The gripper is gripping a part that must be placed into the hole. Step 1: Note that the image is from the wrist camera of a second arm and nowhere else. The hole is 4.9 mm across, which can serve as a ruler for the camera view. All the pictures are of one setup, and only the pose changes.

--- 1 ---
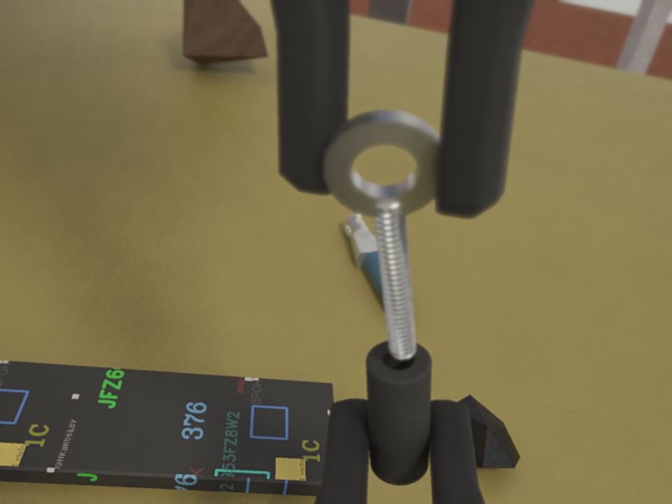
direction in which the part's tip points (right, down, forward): [0.13, 0.72, 0.69]

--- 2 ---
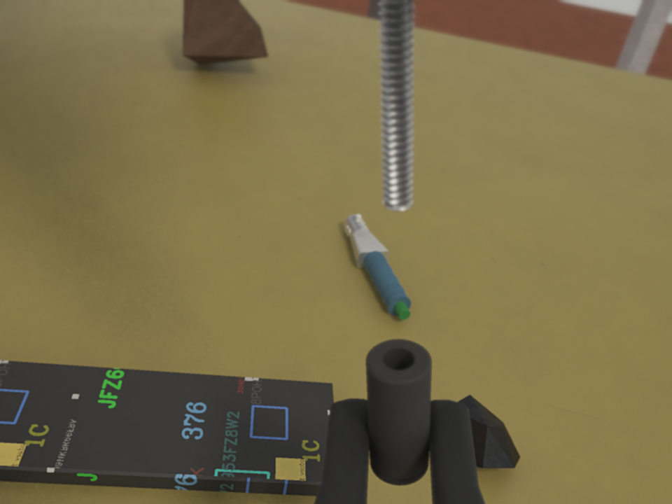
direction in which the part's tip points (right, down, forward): [0.05, 0.83, 0.55]

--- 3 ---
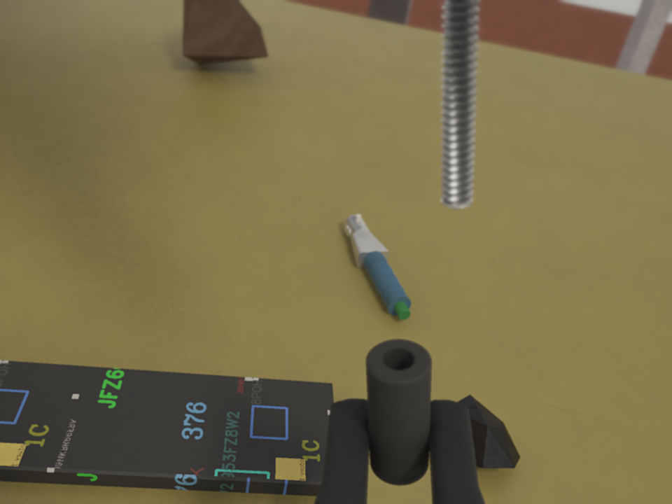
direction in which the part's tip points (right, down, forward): [0.07, 0.86, 0.50]

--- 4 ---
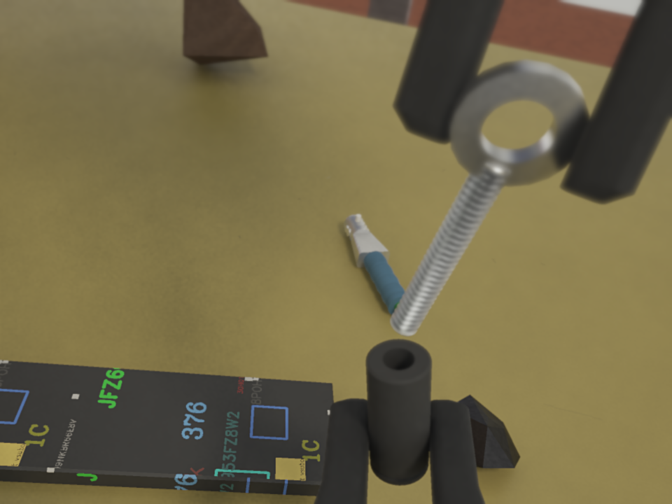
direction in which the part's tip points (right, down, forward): [-0.28, 0.68, 0.68]
